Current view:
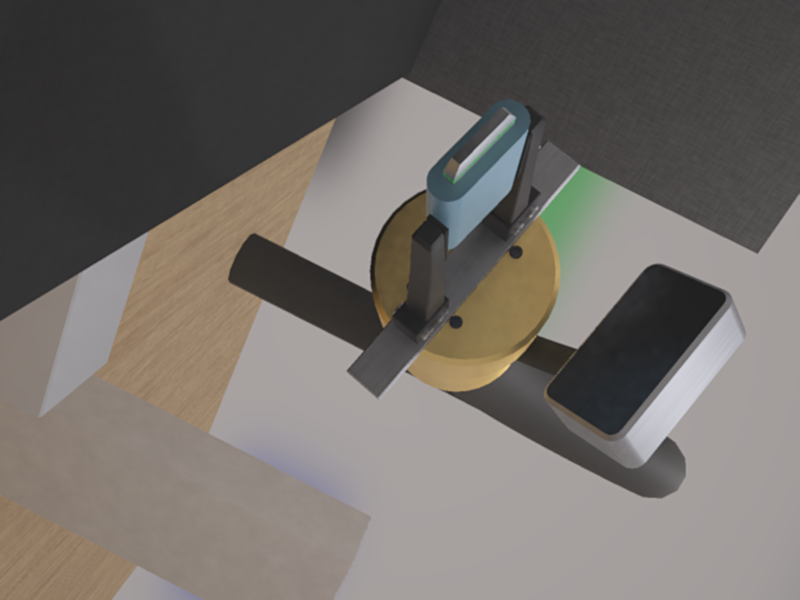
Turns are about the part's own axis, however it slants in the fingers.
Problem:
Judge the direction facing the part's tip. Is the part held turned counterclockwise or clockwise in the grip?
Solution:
Clockwise

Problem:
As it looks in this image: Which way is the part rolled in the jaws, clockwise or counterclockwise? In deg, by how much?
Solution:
3° clockwise
